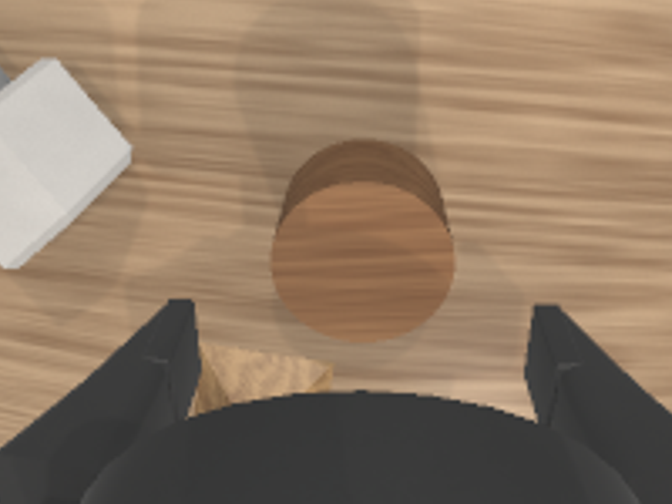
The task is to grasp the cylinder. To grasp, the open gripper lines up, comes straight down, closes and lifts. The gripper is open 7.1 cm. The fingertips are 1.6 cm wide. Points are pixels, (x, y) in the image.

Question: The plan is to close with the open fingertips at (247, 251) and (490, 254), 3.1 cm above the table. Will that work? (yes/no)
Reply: yes
